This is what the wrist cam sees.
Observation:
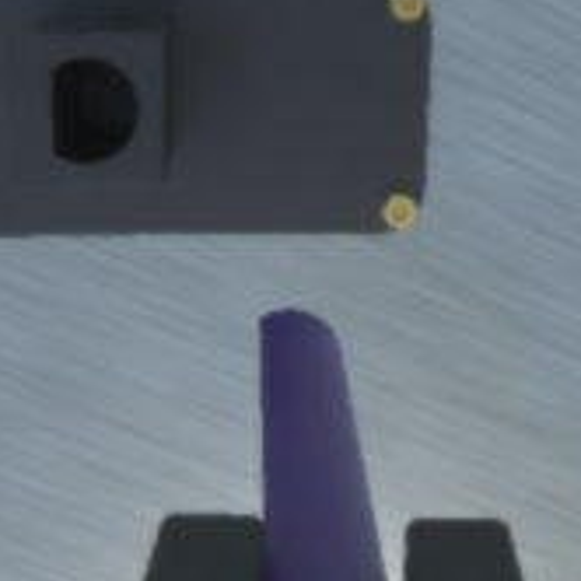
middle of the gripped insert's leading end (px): (289, 358)
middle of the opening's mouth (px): (85, 111)
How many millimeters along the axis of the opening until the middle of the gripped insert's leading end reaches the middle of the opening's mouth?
Unclear from nearly end-on: roughly 14 to 39 mm. A side view would settle it.
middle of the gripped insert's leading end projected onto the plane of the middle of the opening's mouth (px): (284, 305)
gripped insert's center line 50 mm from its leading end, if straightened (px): (301, 491)
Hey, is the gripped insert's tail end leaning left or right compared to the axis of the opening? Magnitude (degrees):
0 degrees
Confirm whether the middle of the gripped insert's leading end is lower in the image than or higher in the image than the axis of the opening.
lower
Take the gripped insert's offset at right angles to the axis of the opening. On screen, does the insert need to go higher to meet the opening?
Yes
